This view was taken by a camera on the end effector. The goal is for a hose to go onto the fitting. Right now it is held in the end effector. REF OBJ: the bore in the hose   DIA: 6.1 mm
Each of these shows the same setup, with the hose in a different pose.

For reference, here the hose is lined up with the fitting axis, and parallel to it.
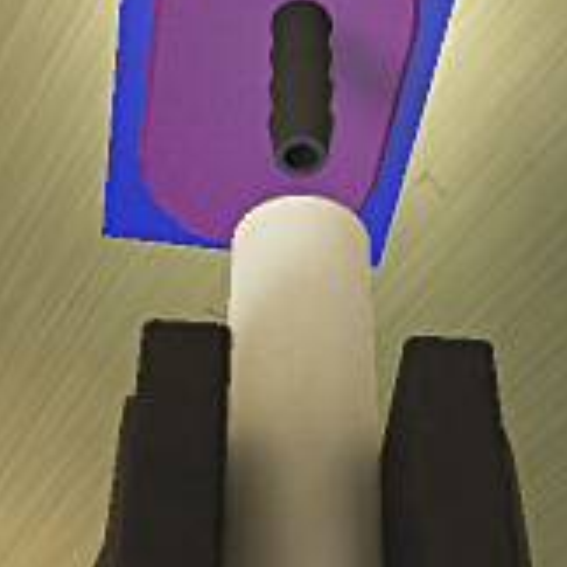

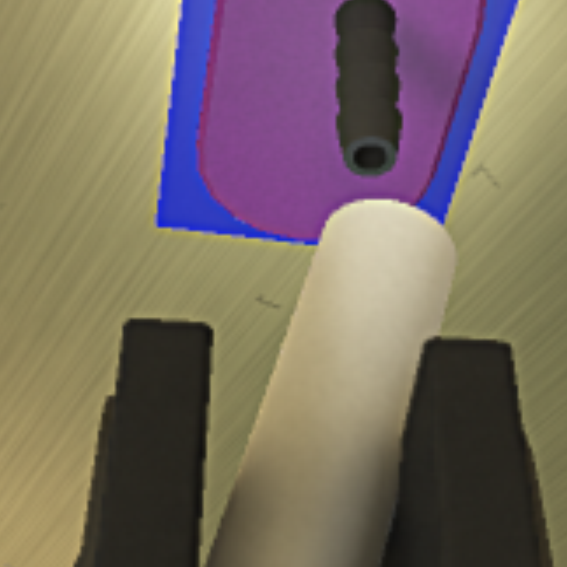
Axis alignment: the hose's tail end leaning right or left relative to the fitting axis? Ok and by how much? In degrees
13.8 degrees left
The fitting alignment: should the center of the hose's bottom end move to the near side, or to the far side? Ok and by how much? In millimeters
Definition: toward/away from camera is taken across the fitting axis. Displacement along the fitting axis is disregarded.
0 mm
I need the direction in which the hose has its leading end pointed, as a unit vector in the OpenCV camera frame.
[0.27, -0.71, 0.65]

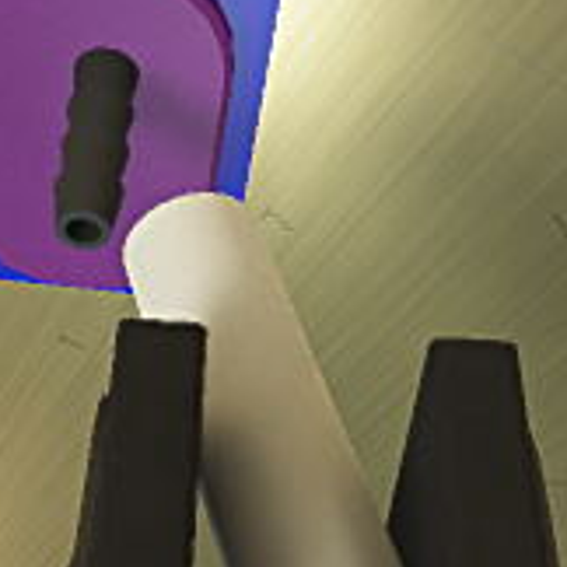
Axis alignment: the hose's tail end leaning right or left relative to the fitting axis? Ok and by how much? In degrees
18.0 degrees right
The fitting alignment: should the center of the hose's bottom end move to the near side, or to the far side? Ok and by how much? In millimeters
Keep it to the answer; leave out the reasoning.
2 mm to the far side
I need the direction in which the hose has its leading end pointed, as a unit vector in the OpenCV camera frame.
[-0.29, -0.72, 0.63]

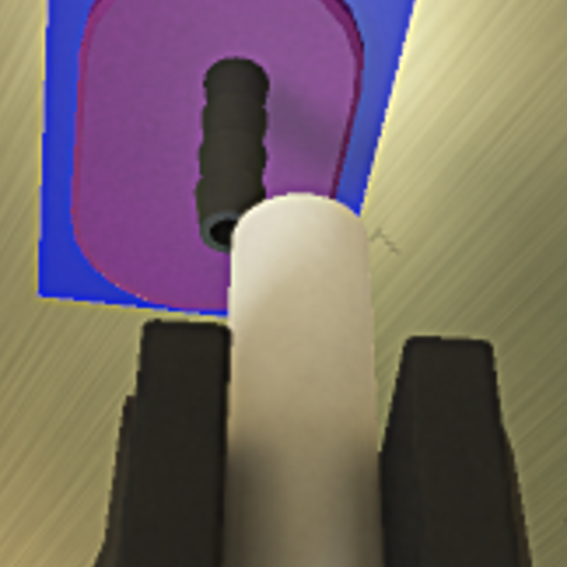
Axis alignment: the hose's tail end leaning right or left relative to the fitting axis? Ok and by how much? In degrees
0.1 degrees right
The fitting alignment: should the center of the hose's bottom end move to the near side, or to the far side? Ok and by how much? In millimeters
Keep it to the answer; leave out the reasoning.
1 mm to the near side
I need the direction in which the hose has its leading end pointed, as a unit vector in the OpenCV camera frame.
[0.02, -0.73, 0.69]

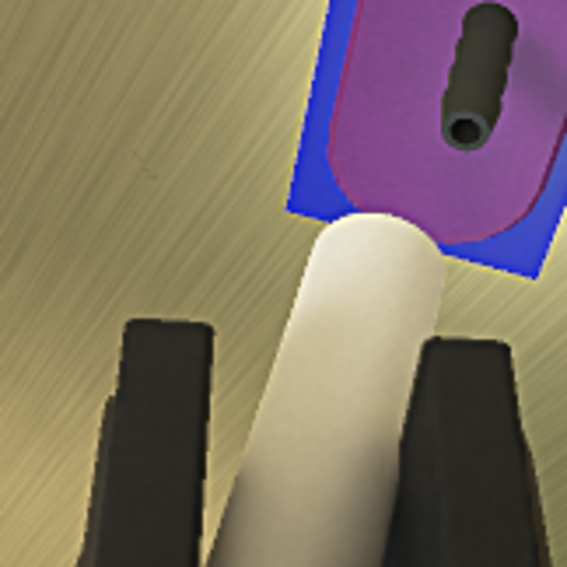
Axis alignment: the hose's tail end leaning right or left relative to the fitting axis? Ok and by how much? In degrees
0.0 degrees
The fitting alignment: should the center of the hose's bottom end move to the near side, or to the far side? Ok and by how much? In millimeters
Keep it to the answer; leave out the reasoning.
2 mm to the far side
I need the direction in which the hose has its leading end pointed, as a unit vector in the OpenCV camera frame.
[0.24, -0.65, 0.72]

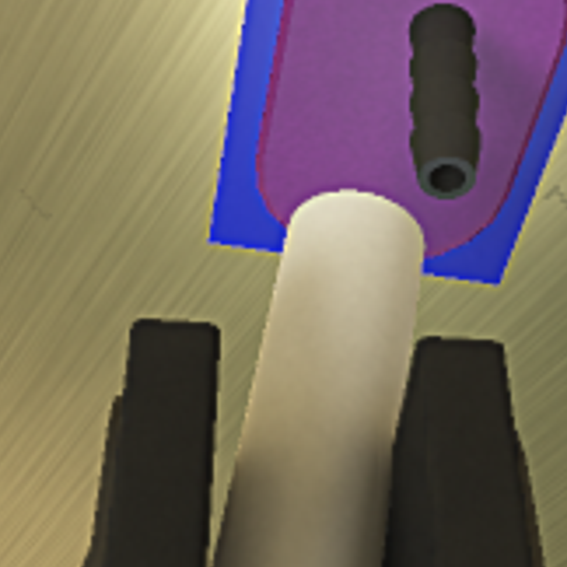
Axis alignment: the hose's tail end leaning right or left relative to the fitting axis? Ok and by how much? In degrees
6.2 degrees left
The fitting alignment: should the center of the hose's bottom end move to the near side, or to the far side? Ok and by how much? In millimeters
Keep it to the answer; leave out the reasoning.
3 mm to the near side
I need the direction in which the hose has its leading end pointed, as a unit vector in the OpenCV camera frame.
[0.17, -0.74, 0.65]

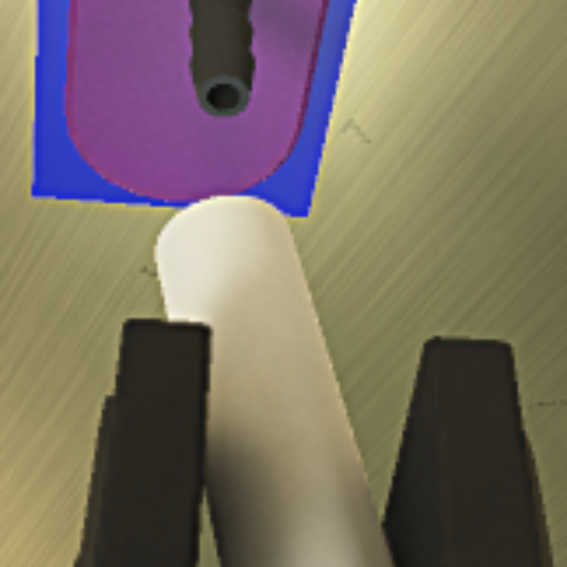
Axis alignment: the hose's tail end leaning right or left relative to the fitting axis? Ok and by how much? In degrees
9.0 degrees right
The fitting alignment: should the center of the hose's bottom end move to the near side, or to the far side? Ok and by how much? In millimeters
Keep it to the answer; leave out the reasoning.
2 mm to the near side
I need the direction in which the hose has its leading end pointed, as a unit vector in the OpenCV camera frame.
[-0.20, -0.71, 0.67]

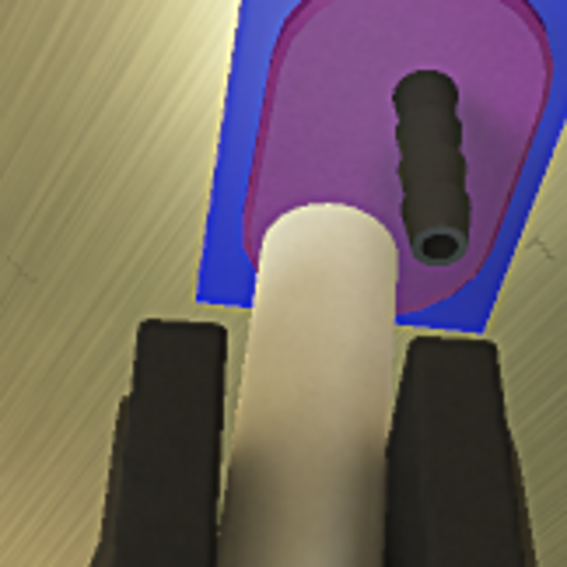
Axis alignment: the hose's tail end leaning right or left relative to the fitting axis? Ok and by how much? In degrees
4.3 degrees left
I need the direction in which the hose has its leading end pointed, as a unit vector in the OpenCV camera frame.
[0.10, -0.69, 0.72]
